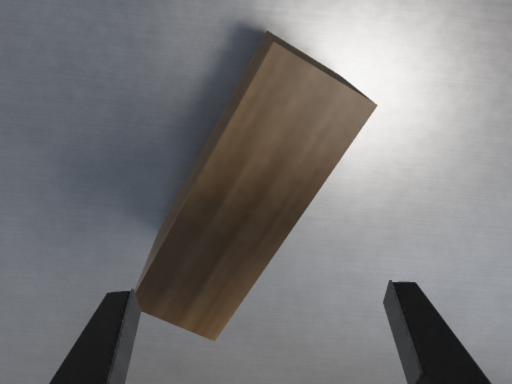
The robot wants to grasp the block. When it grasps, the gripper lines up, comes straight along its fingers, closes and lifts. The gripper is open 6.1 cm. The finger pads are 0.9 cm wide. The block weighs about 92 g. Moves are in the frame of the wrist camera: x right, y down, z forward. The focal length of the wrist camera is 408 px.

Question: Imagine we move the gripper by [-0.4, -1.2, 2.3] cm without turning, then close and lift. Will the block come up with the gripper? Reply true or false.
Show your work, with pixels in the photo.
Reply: Open fingertips: [145, 241] and [346, 234]
Their height above the table: 5.1 cm
Way in: clear.
Between the pads: nothing. They close 0.2 cm short of it.
Answer: false

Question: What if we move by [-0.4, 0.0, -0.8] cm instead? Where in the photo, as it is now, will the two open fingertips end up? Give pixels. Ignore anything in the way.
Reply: [111, 309] and [381, 299]

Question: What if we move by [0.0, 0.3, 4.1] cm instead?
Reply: [171, 278] and [348, 272]

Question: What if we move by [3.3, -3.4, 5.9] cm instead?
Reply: [266, 171] and [422, 166]

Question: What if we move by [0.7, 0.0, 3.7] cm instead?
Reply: [189, 272] and [370, 265]
